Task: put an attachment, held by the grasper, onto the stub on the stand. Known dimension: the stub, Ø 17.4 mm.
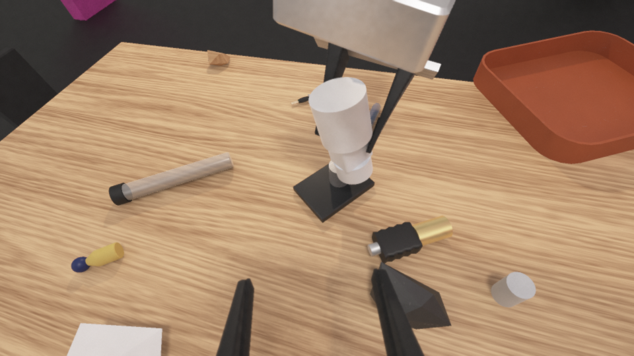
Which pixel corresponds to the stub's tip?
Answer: (339, 165)
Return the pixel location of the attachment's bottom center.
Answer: (354, 170)
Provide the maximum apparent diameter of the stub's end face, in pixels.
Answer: 21 px
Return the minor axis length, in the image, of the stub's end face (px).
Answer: 16 px
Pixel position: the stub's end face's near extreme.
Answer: (338, 173)
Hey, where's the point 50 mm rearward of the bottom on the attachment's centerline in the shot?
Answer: (343, 122)
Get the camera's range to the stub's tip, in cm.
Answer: 24.4 cm
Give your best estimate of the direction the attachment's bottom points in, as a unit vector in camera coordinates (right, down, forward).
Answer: [0.25, 0.64, 0.73]
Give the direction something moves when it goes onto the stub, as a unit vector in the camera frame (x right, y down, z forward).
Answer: [0.06, 0.58, 0.81]
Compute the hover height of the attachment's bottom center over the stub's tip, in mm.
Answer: 3 mm
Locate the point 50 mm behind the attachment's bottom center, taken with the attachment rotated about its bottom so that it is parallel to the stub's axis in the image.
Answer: (358, 125)
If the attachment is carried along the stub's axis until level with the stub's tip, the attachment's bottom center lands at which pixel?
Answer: (354, 172)
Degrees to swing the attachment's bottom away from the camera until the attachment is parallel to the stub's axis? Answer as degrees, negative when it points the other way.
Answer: 4
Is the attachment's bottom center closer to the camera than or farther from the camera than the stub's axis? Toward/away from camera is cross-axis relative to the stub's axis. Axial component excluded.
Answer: closer
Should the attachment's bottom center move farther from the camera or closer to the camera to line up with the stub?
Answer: farther
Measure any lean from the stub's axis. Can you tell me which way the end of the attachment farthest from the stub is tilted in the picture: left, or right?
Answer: Left
